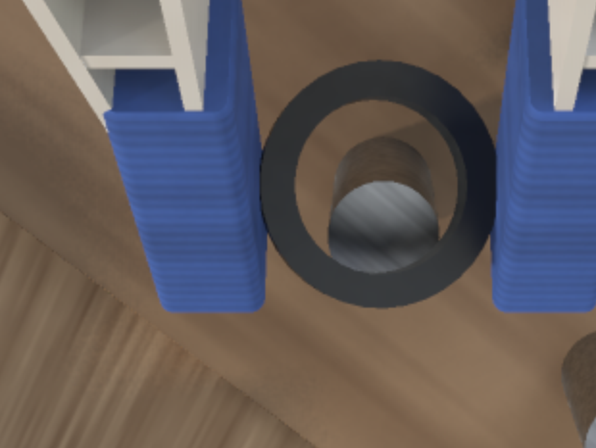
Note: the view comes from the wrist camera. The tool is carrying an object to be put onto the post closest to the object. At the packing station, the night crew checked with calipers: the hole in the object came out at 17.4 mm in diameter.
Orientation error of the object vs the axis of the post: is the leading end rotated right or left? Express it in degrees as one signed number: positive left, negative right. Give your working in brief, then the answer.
Leading end at (375, 187)
10 mm back along its center line: (390, 185)
If it were straight, that would be at (375, 212)
The difference has a component of 15.7 px right
At about 10.42 px/mm, that's 15.7 / 10.42 = 1.5 mm
Its back end leans asin(1.5 / 10) = 9° that way, so its leading end points left
Final answer: +9
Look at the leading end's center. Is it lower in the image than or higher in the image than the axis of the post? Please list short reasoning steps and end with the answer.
Leading end at (375, 187), post at (383, 237)
Gap along the axis ≈ 3.6 mm
Pushed straight on, it lands at (375, 179)
Its miss has a component of 58.1 px up in the image
Scale that way ≈ 9.28 px/mm
Offset = 58.1 / 9.28 = 6.3 mm
Final answer: higher
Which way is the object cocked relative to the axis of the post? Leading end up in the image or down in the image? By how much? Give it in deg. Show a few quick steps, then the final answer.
Leading end at (375, 187)
10 mm back along its center line: (390, 185)
If it were straight, that would be at (375, 212)
The difference has a component of 26.2 px up in the image
At about 10.32 px/mm, that's 26.2 / 10.32 = 2.5 mm
Its back end leans asin(2.5 / 10) = 14° that way, so its leading end points down in the image
Final answer: 14 degrees down
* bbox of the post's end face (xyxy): [327, 181, 439, 290]
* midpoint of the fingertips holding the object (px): (378, 249)
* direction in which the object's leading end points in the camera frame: [-0.15, -0.19, 0.97]
